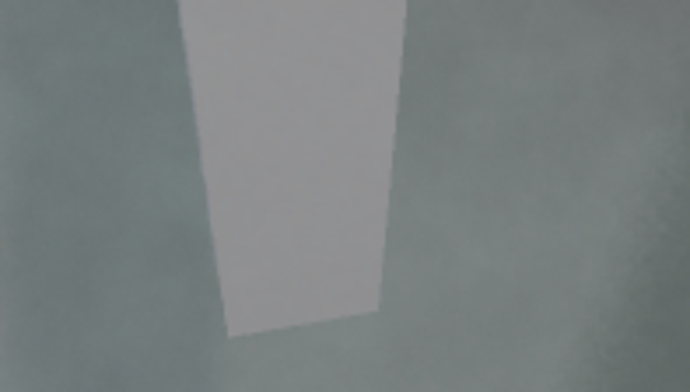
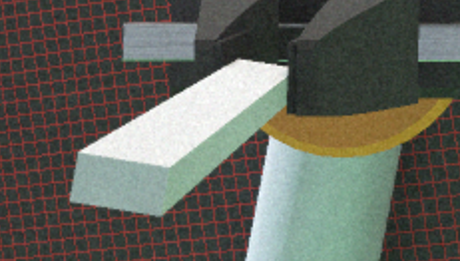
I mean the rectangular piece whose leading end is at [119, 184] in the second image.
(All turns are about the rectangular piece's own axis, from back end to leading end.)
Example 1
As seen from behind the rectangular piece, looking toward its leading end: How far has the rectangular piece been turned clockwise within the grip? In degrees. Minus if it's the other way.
-9
